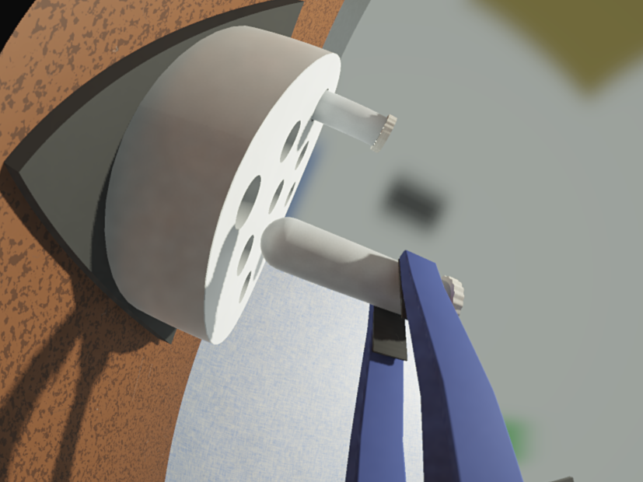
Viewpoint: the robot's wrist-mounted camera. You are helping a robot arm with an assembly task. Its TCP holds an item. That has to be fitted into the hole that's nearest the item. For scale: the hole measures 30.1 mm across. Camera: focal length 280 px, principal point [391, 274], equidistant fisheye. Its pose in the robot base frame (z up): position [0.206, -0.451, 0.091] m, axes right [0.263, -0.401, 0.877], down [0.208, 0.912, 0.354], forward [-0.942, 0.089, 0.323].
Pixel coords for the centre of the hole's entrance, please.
[248, 202]
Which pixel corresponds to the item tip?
[262, 234]
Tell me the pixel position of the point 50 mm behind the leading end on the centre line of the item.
[355, 271]
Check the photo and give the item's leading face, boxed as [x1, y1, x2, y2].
[260, 229, 264, 239]
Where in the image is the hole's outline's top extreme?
[260, 175]
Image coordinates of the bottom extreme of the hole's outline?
[237, 230]
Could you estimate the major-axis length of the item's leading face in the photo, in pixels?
11 px
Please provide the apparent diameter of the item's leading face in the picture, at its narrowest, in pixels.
2 px
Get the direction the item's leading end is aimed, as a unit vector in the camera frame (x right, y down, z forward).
[-0.88, -0.35, -0.32]
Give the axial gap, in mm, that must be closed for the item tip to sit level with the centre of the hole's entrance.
14.4 mm
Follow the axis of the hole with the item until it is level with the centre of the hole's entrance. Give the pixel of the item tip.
[236, 224]
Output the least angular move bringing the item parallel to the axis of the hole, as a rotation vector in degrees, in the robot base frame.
[0, 0, 0]
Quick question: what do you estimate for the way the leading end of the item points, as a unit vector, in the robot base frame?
[0.00, 0.00, -1.00]
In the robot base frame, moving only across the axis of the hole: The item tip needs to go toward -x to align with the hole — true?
Yes
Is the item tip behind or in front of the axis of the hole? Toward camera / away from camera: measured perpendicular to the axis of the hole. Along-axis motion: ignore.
In front
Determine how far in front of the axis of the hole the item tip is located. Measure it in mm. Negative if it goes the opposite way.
5.8
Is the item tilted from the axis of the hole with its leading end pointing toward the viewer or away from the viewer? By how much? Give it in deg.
0 degrees
